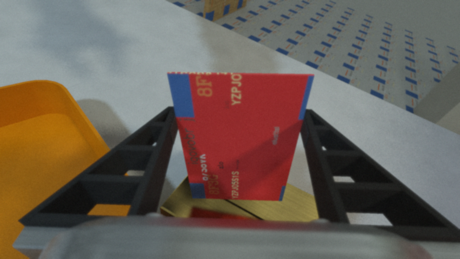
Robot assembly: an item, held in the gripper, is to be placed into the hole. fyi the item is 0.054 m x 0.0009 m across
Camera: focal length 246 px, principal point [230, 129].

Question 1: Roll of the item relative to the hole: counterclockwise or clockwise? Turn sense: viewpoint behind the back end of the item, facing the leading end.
counterclockwise
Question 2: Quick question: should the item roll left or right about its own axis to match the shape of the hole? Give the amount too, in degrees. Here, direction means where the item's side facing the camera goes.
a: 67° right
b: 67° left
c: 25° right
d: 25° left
d
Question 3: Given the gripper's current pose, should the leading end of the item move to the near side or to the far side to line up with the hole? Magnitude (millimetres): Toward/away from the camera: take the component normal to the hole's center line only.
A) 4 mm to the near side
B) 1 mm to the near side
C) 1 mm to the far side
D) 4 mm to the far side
C
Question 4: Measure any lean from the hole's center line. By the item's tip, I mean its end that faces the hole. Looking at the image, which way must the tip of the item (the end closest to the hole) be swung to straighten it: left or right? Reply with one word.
left
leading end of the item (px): [237, 199]
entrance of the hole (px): [235, 204]
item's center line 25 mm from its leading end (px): [237, 174]
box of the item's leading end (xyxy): [194, 197, 279, 201]
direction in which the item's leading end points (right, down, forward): [0.01, 0.73, 0.68]
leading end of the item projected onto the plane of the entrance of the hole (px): [234, 206]
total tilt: 9°
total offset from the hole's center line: 1 mm
